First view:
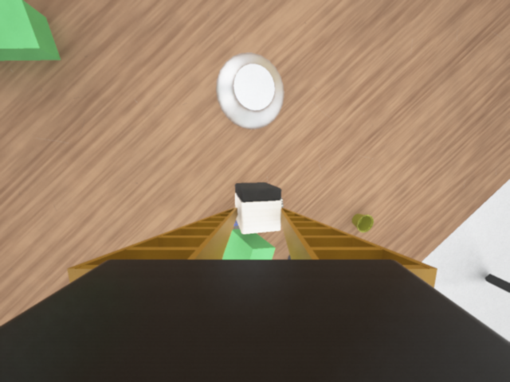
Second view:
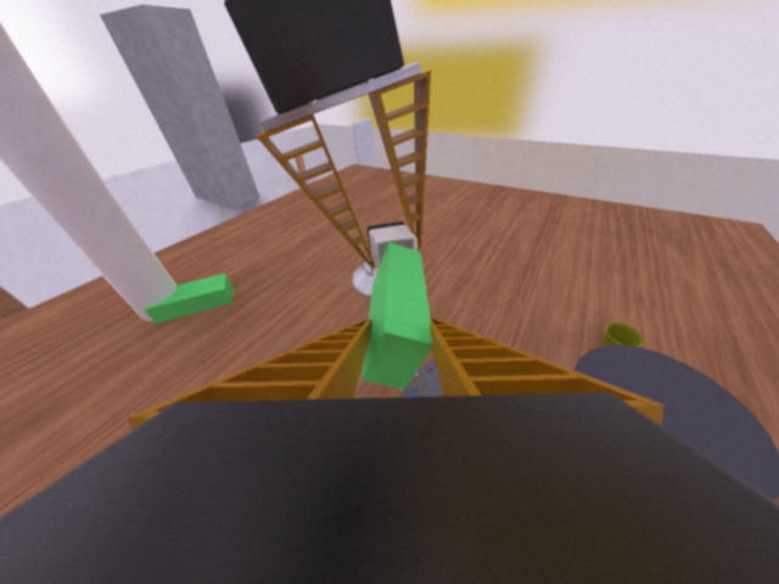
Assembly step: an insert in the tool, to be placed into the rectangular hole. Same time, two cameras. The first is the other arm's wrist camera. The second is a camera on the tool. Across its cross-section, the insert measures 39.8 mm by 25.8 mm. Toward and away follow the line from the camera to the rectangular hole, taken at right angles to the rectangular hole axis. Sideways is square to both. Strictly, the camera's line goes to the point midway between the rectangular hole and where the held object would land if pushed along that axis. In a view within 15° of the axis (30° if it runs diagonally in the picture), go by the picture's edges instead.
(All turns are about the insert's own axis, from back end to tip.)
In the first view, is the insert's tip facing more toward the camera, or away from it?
toward

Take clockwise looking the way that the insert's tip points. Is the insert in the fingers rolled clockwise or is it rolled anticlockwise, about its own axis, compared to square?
clockwise
